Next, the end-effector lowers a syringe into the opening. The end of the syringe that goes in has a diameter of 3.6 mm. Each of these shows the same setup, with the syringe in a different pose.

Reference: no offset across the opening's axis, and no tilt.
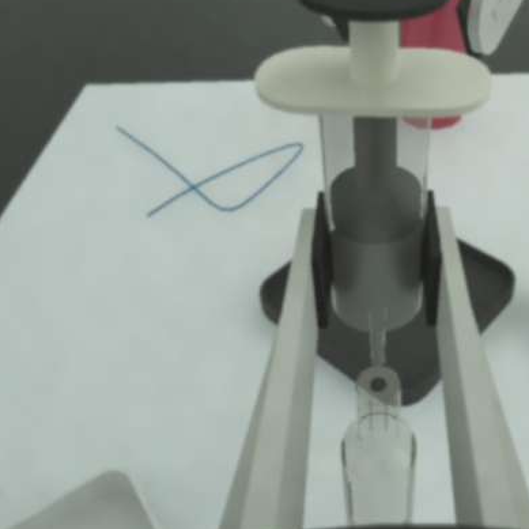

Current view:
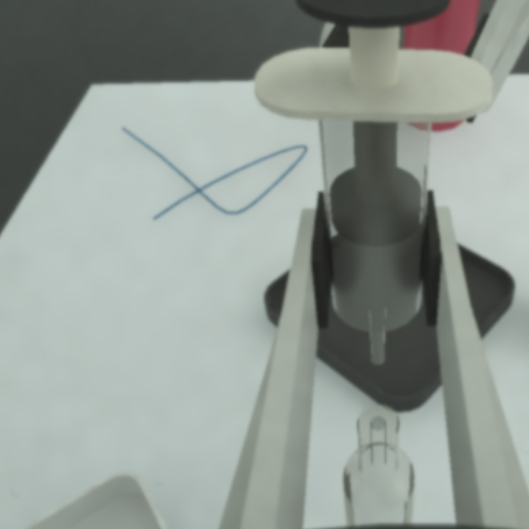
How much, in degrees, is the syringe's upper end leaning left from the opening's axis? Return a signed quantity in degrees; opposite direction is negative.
0

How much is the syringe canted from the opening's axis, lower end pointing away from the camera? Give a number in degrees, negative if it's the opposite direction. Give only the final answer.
0

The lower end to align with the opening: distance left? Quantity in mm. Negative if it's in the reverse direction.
0.1

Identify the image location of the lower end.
(377, 359)

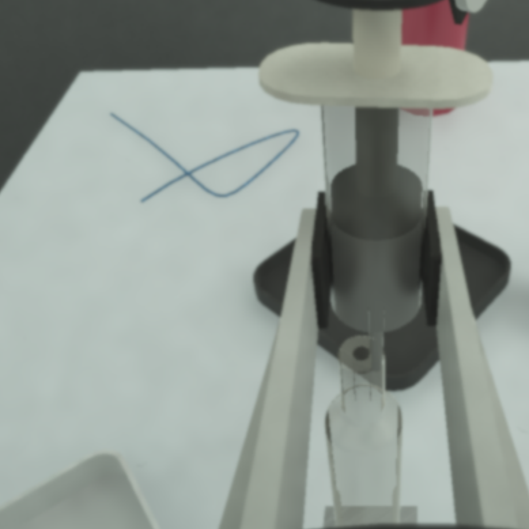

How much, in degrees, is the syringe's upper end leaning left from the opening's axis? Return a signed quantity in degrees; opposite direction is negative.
-1

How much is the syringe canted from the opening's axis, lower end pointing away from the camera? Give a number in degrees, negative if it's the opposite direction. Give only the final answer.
-3

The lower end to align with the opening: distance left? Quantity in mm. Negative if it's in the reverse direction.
3.4

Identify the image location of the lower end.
(376, 366)

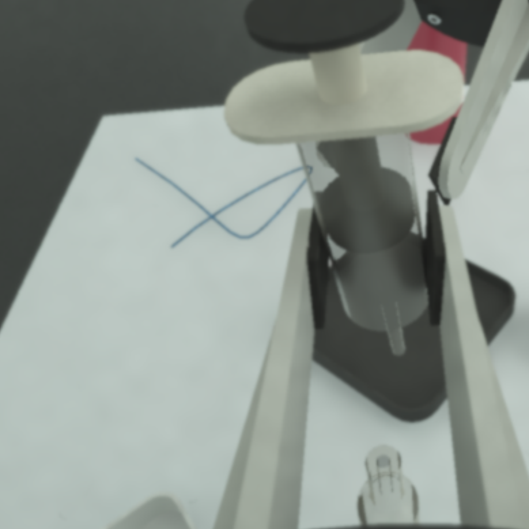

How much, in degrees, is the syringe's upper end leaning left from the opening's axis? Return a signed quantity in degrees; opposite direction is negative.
5

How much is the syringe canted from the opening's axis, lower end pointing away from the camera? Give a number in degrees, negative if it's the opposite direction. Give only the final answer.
3

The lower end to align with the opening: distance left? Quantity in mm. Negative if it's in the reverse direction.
6.7

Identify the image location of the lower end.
(398, 350)

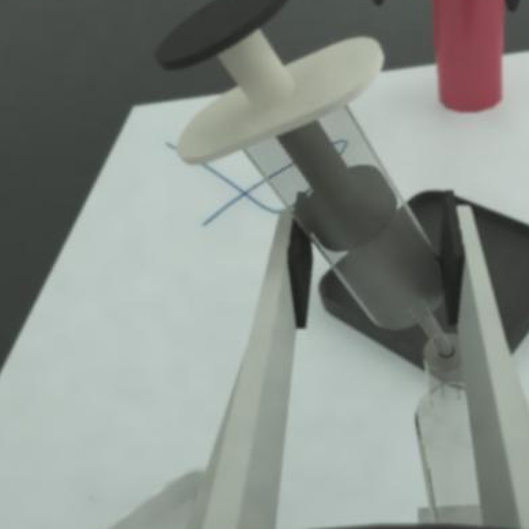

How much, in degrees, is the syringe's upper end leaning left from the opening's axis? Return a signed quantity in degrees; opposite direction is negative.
19

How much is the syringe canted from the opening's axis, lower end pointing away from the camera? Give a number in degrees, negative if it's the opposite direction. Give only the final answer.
0

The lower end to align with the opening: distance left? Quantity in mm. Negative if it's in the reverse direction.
0.1

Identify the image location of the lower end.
(446, 350)

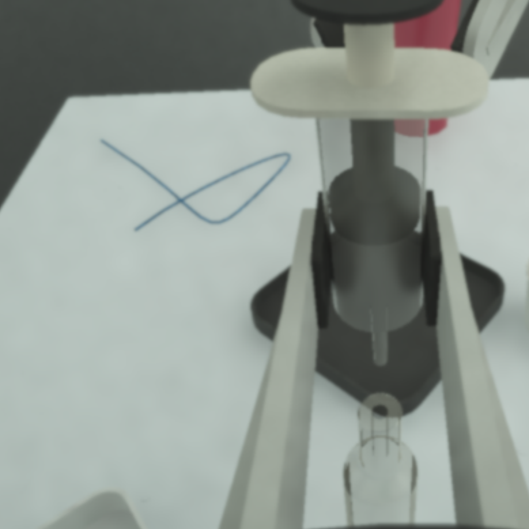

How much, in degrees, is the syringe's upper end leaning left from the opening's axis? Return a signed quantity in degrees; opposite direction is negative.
1

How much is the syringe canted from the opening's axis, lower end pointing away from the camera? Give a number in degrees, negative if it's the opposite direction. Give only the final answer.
1

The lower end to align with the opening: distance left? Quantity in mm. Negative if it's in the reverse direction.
0.2

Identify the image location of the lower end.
(380, 360)

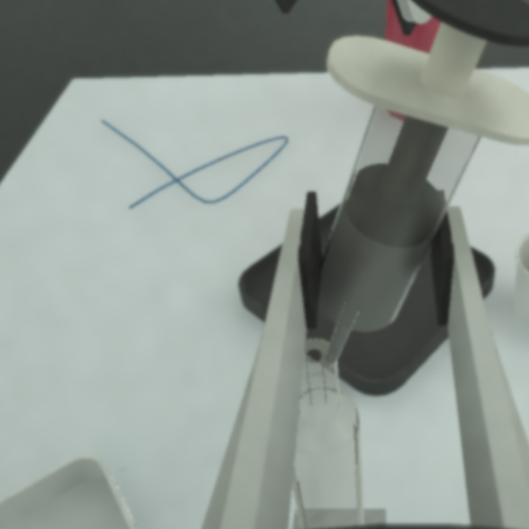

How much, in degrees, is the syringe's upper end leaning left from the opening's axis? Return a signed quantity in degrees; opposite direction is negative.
-17

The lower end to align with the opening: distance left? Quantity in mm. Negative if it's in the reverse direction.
4.0

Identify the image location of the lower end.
(331, 358)

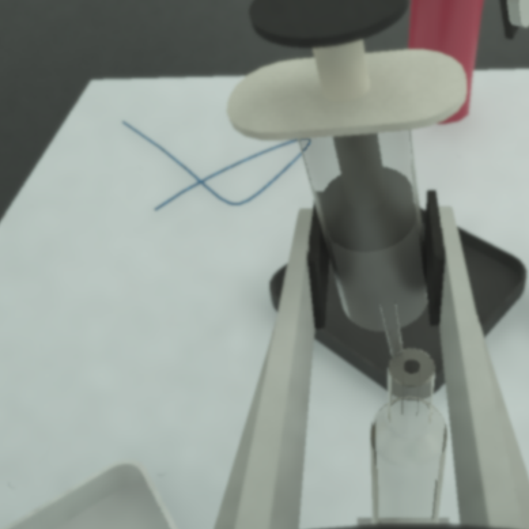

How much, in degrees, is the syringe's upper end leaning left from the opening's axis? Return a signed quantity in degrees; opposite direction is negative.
7

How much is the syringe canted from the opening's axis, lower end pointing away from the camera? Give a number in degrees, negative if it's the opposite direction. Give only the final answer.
5

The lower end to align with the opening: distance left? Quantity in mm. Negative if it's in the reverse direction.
-3.6

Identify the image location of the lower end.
(397, 352)
